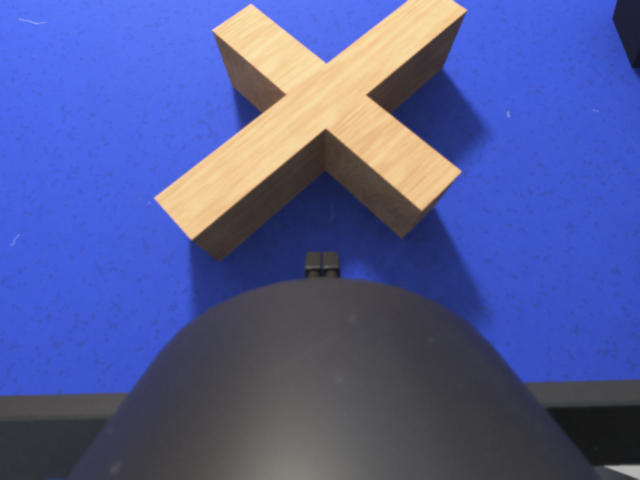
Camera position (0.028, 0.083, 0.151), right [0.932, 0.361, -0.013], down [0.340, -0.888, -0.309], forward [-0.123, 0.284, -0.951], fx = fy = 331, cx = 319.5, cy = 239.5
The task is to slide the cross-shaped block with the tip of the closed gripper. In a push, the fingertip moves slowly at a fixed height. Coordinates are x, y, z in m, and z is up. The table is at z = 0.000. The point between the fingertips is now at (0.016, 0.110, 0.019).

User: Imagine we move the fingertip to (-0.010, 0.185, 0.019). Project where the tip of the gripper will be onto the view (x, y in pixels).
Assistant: (327, 109)

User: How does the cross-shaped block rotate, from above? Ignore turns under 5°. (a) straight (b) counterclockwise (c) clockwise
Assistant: a

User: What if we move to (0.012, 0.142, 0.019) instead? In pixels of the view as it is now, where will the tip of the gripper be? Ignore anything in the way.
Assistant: (338, 200)

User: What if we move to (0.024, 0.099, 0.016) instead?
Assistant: (330, 303)

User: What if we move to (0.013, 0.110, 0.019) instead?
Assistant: (315, 268)

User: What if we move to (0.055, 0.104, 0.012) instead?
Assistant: (404, 322)
